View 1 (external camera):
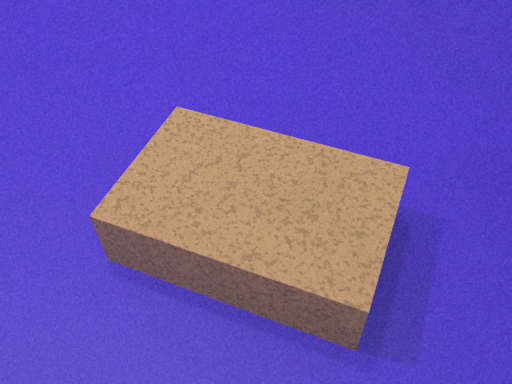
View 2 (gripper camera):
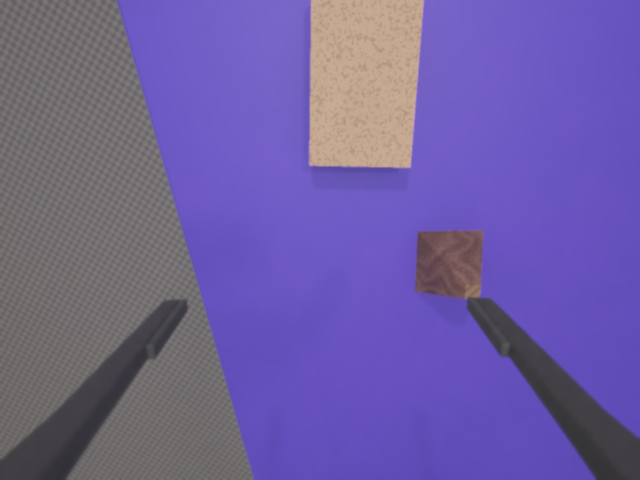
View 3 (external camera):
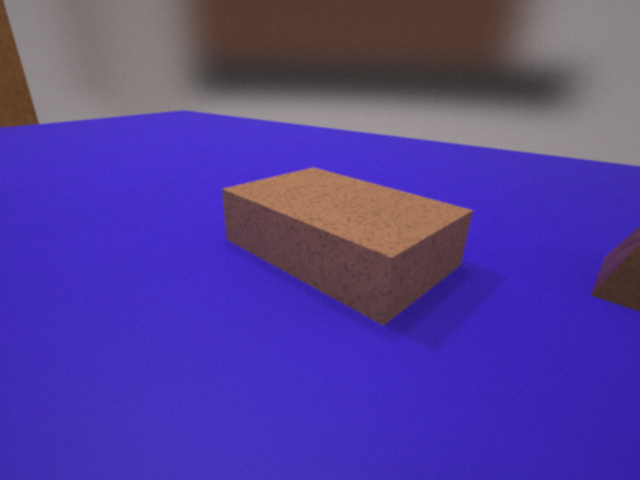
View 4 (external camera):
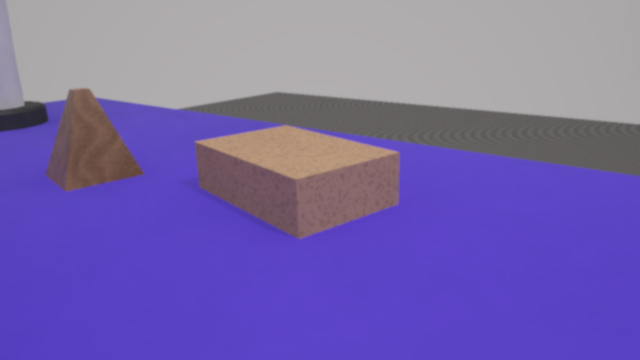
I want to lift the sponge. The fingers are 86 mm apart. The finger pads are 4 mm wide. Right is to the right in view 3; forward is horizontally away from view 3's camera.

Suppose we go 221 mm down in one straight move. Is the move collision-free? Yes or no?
No
